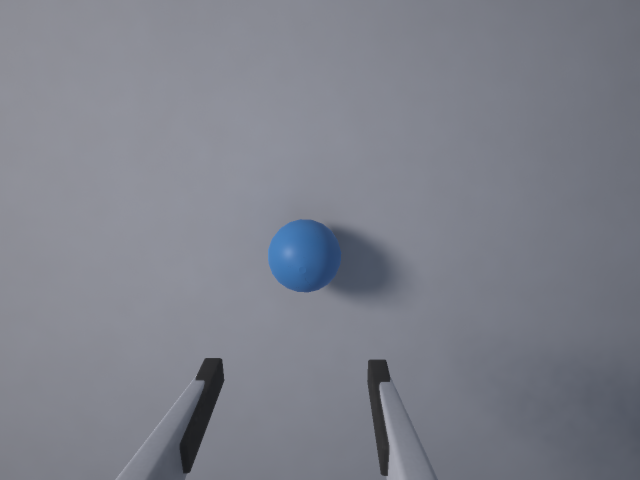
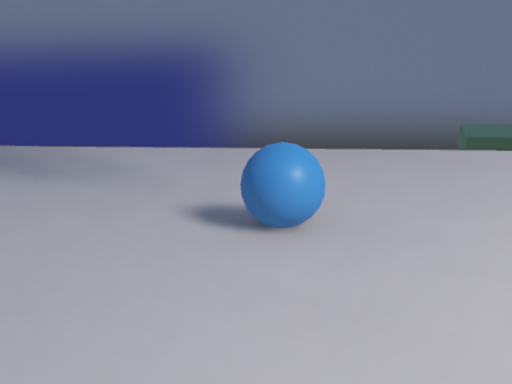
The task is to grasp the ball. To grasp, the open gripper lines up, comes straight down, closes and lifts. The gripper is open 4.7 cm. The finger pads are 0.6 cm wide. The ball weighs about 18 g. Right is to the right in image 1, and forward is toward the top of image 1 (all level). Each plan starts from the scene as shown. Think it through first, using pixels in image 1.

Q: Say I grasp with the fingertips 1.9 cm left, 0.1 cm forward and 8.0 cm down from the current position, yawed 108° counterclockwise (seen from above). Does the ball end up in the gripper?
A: Open fingertips: (254, 228) and (285, 308)
Their height above the table: 2.5 cm
Way in: clear.
The fingers overlap it by 0.6 cm from their tips.
They meet a corner or a slope.
That's too steep for friction to hold.
Answer: No

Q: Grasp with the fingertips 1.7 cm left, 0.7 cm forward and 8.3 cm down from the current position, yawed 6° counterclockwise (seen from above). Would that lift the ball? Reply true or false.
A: Open fingertips: (230, 261) and (319, 252)
Their height above the table: 2.1 cm
Way in: a finger hits the ball at (320, 266).
Answer: false
